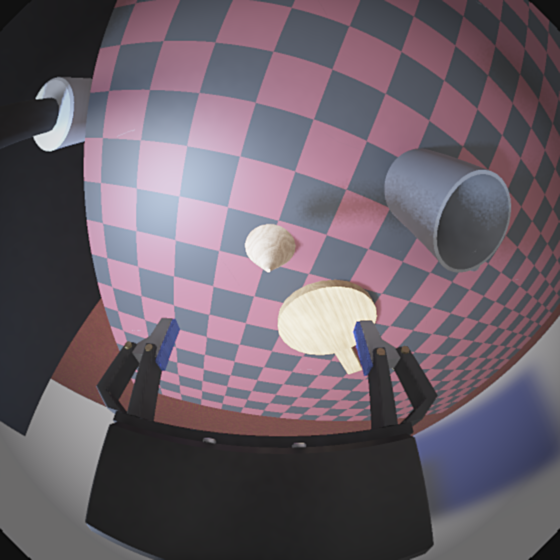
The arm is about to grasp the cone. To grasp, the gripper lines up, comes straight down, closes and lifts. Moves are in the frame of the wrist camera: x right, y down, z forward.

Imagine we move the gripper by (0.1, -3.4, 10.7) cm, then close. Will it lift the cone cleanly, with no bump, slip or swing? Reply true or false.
false

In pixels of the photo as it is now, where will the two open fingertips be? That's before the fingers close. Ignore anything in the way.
(220, 273) and (323, 273)

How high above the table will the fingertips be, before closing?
2.6 cm
